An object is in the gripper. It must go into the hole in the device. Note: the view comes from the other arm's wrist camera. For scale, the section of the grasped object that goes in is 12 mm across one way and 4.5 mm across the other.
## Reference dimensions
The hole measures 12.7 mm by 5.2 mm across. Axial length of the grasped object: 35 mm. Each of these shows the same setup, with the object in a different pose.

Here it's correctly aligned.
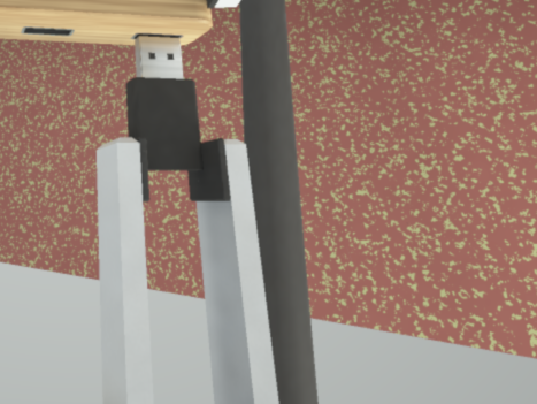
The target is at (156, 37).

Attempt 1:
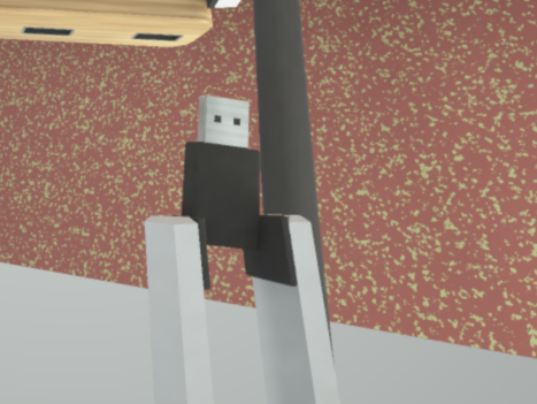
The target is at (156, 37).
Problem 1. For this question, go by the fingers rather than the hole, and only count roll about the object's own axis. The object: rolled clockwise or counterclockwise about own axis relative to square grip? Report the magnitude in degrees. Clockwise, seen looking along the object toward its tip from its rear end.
0 degrees
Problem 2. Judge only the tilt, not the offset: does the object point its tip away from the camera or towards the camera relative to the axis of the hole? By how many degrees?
3 degrees towards

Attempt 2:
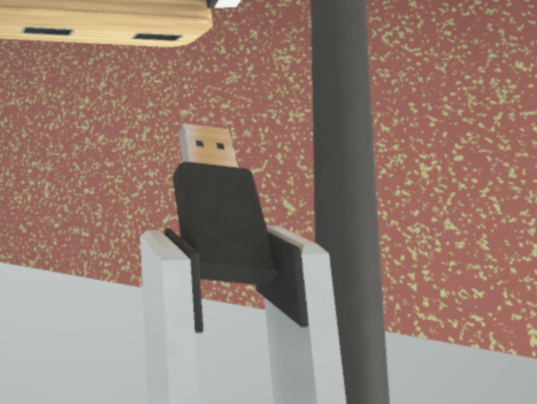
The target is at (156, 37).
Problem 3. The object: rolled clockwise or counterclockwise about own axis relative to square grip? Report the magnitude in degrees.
6 degrees clockwise
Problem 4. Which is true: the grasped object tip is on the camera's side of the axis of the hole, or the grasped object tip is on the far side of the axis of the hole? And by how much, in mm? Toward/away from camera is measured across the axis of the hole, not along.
2 mm to the camera's side
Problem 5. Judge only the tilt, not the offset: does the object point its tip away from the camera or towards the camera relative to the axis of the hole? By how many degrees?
29 degrees away

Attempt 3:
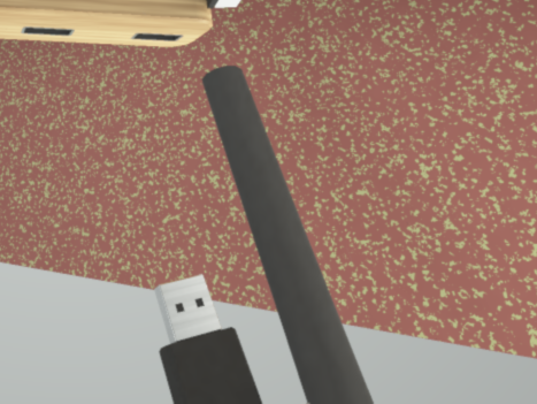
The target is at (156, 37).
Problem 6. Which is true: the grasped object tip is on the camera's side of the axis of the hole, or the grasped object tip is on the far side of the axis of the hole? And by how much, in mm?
6 mm to the far side
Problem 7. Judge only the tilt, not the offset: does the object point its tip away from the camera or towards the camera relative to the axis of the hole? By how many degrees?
14 degrees away

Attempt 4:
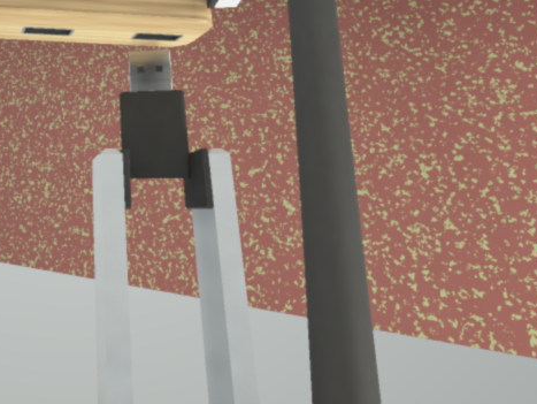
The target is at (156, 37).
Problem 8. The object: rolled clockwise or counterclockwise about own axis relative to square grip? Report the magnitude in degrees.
13 degrees counterclockwise
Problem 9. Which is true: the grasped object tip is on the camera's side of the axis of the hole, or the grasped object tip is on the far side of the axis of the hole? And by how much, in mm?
7 mm to the far side
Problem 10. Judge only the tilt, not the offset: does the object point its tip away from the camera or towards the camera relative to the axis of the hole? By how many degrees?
2 degrees towards

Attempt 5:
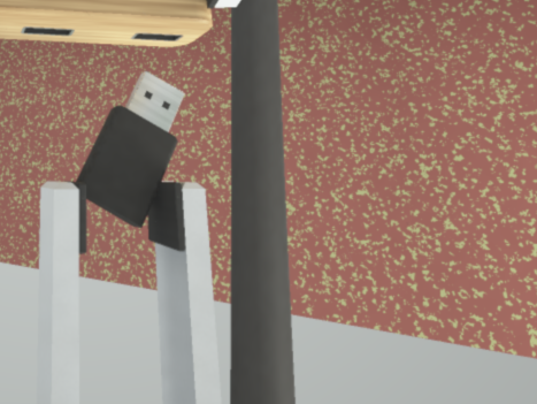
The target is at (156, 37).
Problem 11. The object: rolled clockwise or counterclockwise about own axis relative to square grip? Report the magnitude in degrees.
0 degrees
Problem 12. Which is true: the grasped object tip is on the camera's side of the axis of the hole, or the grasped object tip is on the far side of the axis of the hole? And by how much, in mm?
2 mm to the camera's side
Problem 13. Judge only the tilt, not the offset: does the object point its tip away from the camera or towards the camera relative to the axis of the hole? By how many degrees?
11 degrees away

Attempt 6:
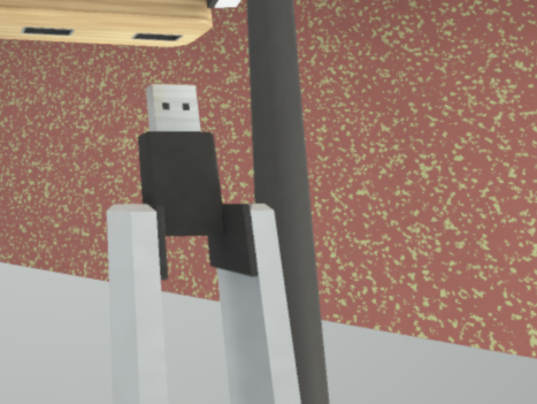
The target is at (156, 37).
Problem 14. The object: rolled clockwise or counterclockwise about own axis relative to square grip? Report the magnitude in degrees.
0 degrees
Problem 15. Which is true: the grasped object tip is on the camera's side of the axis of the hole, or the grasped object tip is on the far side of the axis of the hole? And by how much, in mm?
6 mm to the camera's side
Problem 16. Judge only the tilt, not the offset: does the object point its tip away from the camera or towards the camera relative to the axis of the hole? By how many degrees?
2 degrees away

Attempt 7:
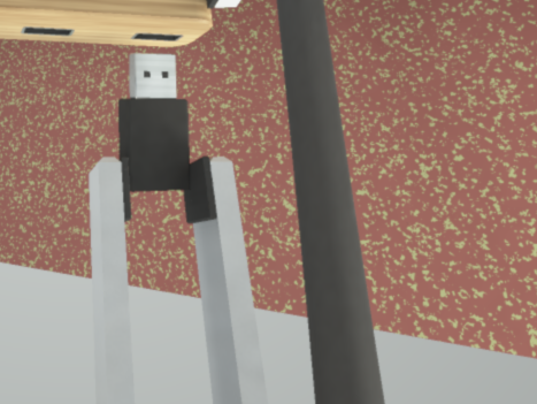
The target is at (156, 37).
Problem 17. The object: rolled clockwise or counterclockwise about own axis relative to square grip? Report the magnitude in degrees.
11 degrees clockwise
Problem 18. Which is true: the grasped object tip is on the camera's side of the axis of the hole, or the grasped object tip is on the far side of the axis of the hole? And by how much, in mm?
2 mm to the camera's side
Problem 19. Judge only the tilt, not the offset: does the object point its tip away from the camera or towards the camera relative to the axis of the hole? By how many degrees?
10 degrees towards
